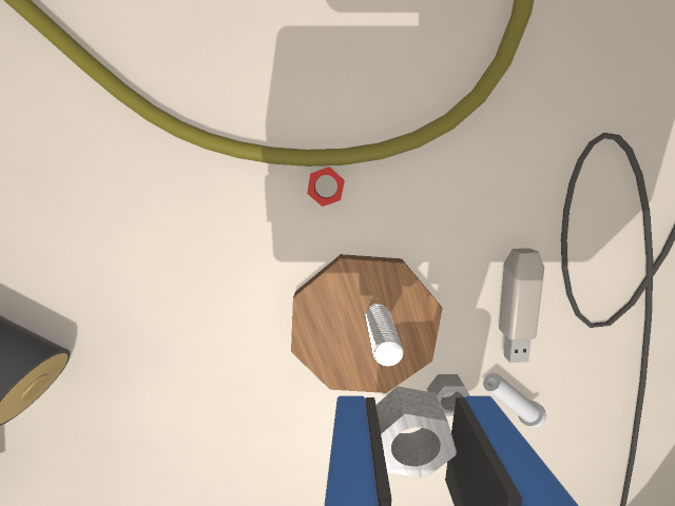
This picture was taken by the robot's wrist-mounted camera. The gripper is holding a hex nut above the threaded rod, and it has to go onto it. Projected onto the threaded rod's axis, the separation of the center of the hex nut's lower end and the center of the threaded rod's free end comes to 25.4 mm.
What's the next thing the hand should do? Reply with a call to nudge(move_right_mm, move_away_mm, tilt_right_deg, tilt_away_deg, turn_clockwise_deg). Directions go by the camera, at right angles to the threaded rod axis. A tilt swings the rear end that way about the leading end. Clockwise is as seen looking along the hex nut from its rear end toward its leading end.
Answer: nudge(0.0, 0.0, 0, 0, 0)
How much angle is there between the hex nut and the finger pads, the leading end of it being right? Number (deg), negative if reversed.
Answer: 0
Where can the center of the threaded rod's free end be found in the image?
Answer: (388, 354)
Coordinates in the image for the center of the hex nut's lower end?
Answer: (406, 415)
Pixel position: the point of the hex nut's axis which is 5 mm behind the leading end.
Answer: (411, 433)
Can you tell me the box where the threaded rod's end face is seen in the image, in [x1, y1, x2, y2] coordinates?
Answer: [374, 341, 403, 366]
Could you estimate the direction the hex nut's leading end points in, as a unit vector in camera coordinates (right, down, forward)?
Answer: [0.00, -0.27, 0.96]
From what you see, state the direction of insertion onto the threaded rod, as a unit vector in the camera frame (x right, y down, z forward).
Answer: [0.00, -0.27, 0.96]
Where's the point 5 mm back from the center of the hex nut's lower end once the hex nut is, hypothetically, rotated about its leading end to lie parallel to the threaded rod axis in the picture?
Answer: (411, 433)
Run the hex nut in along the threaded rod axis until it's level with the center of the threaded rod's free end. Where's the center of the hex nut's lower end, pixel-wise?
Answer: (388, 354)
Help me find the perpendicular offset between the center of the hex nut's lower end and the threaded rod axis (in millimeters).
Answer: 0 mm
